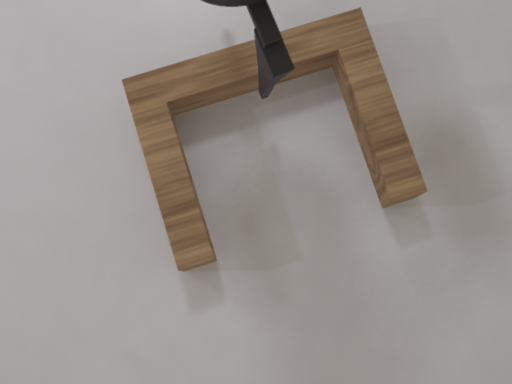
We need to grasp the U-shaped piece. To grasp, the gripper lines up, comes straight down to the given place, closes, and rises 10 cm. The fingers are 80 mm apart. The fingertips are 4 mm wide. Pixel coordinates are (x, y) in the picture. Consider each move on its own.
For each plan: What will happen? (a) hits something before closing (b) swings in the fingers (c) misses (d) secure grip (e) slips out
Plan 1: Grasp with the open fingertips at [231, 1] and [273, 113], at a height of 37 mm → c
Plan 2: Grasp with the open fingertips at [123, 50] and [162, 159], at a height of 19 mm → a
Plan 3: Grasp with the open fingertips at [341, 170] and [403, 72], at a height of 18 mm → b
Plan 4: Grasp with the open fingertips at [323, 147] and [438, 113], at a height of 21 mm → d
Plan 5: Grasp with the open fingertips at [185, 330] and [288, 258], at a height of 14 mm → c
